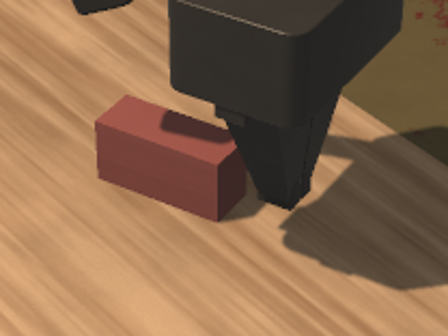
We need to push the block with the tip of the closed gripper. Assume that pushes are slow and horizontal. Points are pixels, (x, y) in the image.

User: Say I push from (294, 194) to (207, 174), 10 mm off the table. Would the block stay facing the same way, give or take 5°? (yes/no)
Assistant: yes
